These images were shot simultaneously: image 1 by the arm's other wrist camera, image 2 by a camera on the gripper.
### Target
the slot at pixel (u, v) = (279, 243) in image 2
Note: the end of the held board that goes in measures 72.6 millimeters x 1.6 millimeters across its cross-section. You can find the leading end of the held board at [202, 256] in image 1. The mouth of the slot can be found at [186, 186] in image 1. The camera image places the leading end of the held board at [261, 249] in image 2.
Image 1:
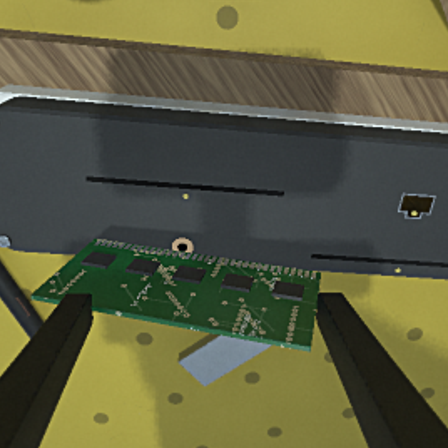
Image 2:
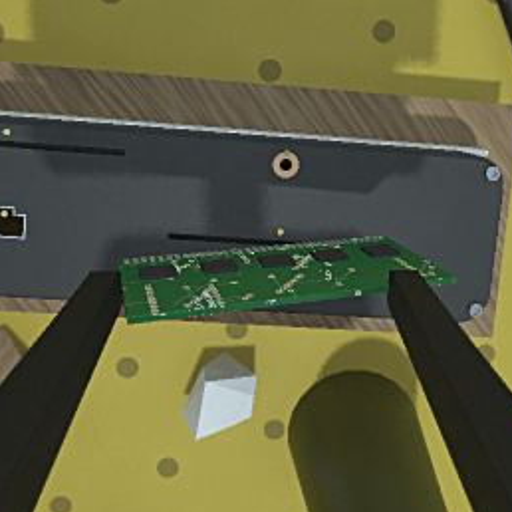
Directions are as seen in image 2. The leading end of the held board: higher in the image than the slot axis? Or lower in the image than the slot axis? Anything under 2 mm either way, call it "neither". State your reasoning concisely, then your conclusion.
Leading end at [261, 249], slot at [279, 243]
Gap along the axis ≈ 35.7 mm
Pushed straight in, it lands at [259, 218]
Its miss has a component of 24.6 px toward the top of the picture
Scale that way ≈ 2.99 px/mm
Offset = 24.6 / 2.99 = 8.2 mm
So: higher
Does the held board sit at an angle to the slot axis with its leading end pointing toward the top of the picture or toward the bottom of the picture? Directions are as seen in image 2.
up
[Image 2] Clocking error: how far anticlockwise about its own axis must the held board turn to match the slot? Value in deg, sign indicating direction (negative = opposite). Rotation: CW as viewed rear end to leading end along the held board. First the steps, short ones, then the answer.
Across its leading end, its midline runs from [124, 261] to [378, 238]
Matched to the slot, that would run from [124, 251] to [378, 247]
So it's rolled about 4° anticlockwise
So: -4
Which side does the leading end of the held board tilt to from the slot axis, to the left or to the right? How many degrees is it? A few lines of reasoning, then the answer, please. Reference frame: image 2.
Leading end at [261, 249]
30 mm back along its center line: [302, 291]
If it were straight, that would be at [263, 288]
The difference has a component of 38.8 px to the right
At about 4.72 px/mm, that's 38.8 / 4.72 = 8.2 mm
Its rear end leans asin(8.2 / 30) = 16° that way, so its leading end points to the left
So: 16 degrees left
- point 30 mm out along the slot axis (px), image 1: [181, 224]
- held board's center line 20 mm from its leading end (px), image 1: [180, 291]
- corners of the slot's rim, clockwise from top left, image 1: [89, 176], [281, 191], [280, 196], [89, 181]
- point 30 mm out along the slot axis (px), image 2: [284, 272]
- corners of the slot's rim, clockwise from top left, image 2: [170, 233], [385, 247], [385, 253], [170, 239]
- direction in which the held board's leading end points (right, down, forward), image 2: [-0.33, -0.15, 0.93]
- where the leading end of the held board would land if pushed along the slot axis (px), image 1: [204, 206]
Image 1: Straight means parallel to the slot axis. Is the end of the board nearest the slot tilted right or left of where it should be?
right
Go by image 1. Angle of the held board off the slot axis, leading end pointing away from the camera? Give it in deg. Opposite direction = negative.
1
